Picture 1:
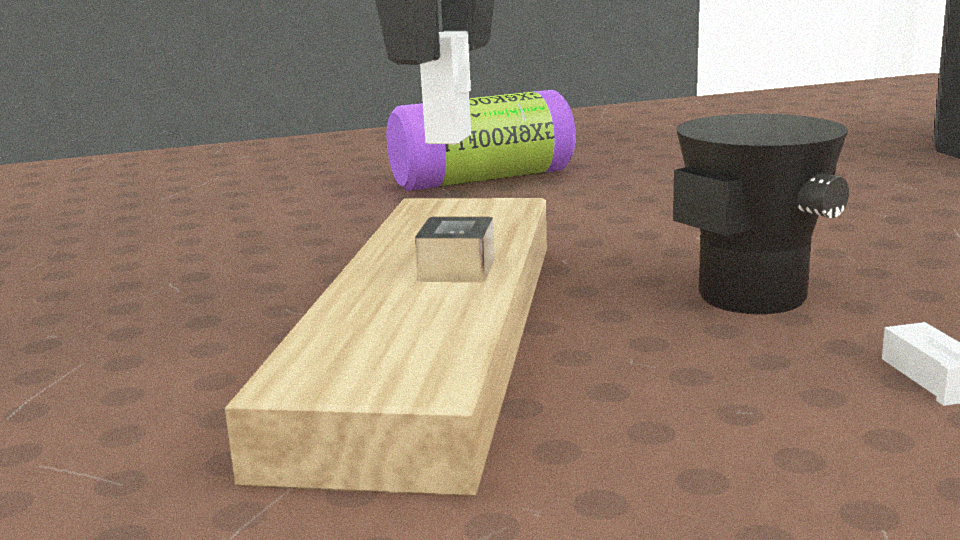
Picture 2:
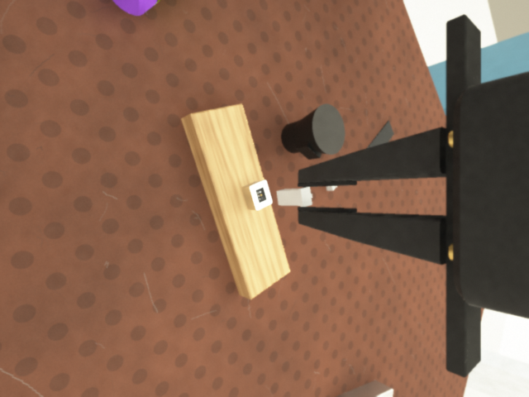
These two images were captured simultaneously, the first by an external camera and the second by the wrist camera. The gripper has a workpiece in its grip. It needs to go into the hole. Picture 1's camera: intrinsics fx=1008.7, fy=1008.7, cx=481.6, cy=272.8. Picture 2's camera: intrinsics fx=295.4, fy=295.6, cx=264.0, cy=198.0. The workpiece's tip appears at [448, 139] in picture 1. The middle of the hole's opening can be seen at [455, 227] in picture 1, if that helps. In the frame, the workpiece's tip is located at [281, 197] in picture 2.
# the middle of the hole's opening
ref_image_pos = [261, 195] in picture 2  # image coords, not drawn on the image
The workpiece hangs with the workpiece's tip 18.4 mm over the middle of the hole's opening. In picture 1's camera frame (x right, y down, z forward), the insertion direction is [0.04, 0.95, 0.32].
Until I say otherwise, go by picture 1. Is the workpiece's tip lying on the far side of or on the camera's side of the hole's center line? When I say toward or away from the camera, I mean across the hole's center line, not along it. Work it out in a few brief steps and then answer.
Picture 1: tip at [448, 139], hole at [455, 227]
Picture 2: tip at [281, 197], hole at [261, 195]
Let g be the gap along the axis, d the offset away from picture 1's camera, and s the offset to the right in picture 1
s ≈ -0.3 mm
In picture 1 it looks 17.2 mm out along the axis: 0.96 g + 0.28 d = 17.2
In picture 2 it looks 1.6 mm across the axis (down is positive): -0.88 d - 0.48 s = 1.6
Solving: g = 18.4 mm, d = -1.7 mm
So: Camera's side

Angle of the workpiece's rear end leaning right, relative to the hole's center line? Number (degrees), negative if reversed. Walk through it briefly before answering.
Tip at [448, 139]
20 mm back along its center line: [442, 36]
If it were straight, that would be at [443, 36]
The difference has a component of 1.2 px left
At about 5.25 px/mm, that's 1.2 / 5.25 = 0.2 mm
Its rear end leans asin(0.2 / 20) = 1° that way, so its tip points right
So: -1

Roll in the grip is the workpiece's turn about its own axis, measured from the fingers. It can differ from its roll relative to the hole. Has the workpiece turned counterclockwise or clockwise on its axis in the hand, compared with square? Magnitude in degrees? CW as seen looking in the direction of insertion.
11 degrees counterclockwise

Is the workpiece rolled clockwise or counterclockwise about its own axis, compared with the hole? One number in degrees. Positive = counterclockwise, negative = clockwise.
-9
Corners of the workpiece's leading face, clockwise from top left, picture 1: [425, 144], [440, 135], [471, 135], [457, 144]
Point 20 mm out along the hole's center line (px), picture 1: [450, 130]
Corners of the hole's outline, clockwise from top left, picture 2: [255, 190], [263, 186], [267, 199], [259, 203]
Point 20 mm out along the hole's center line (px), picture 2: [282, 194]
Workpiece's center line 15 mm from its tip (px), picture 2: [299, 196]
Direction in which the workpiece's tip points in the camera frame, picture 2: [-0.62, 0.00, 0.79]
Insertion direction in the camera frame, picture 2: [-0.62, 0.01, 0.78]
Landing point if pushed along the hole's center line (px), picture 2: [261, 197]
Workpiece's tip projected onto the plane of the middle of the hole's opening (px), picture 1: [453, 229]

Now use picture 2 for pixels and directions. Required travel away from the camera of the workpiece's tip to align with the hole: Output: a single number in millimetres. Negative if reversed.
-0.5

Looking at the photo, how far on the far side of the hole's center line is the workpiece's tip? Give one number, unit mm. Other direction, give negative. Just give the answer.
0.5

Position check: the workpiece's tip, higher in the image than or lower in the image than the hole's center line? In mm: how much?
1.6 mm lower

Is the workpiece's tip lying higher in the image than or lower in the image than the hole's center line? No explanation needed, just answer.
Lower
